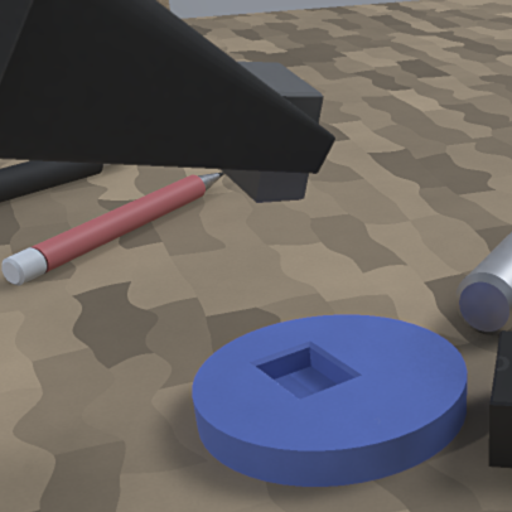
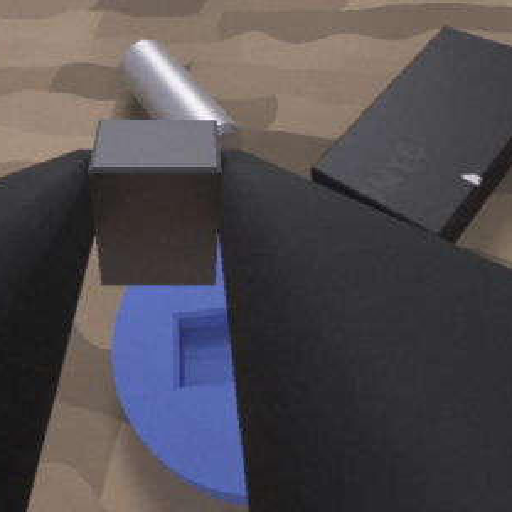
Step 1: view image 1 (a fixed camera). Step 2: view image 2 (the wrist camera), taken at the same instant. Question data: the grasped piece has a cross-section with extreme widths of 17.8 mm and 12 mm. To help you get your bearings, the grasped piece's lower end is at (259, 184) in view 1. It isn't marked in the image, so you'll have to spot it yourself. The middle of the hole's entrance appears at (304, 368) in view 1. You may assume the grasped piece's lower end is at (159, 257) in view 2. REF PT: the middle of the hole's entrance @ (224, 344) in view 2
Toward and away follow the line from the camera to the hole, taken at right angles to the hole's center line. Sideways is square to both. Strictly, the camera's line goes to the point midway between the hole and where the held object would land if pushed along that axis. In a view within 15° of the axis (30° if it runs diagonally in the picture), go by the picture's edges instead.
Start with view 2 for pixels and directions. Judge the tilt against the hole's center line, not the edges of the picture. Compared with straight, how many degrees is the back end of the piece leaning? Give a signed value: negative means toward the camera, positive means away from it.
+5°
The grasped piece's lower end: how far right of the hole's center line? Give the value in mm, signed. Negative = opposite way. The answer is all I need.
-5
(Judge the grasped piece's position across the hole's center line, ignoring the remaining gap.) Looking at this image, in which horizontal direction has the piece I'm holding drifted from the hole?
To the left.
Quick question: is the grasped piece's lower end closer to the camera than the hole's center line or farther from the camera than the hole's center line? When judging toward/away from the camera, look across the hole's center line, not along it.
Closer
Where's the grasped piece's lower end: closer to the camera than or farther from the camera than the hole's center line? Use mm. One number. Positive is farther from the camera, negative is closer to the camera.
-4
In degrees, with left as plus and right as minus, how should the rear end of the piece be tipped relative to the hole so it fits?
+15°
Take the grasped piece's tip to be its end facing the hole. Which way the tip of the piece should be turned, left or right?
It should be turned to the right.
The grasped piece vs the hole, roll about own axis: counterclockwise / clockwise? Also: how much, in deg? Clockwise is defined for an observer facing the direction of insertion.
0 deg
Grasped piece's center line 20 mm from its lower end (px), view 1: (273, 96)
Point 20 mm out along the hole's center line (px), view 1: (297, 294)
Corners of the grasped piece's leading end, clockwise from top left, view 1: (219, 169), (262, 167), (299, 200), (256, 203)
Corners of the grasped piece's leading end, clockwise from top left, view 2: (112, 233), (208, 233), (211, 284), (106, 284)
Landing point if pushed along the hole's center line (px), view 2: (211, 368)
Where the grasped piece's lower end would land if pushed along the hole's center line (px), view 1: (280, 369)
